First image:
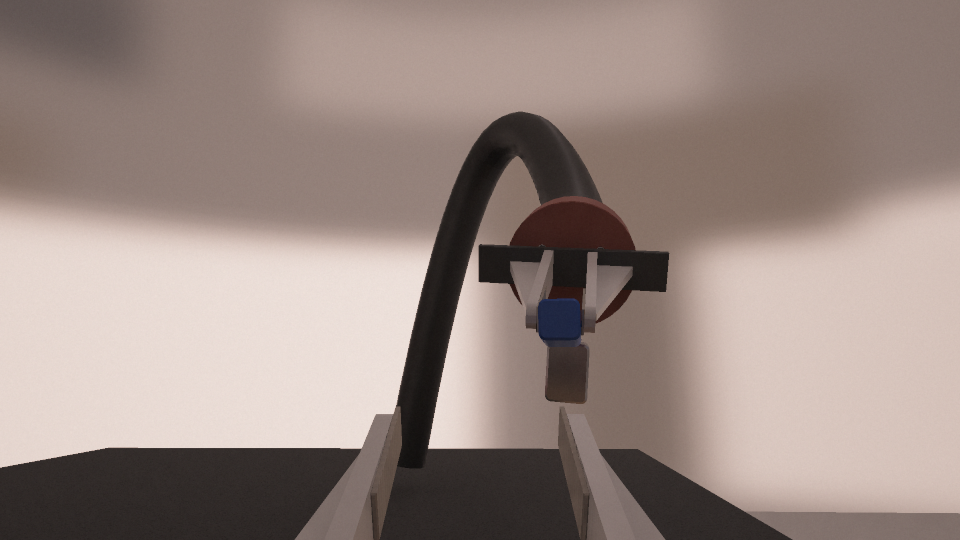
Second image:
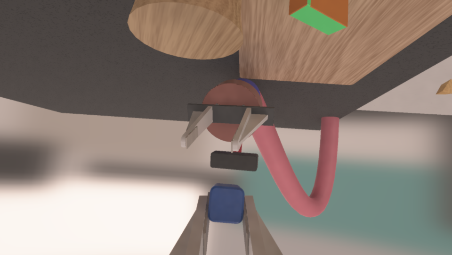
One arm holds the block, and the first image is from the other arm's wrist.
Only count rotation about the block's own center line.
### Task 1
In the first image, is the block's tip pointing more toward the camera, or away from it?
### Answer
Toward
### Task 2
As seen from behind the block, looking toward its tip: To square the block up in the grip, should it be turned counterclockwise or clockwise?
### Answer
Counterclockwise
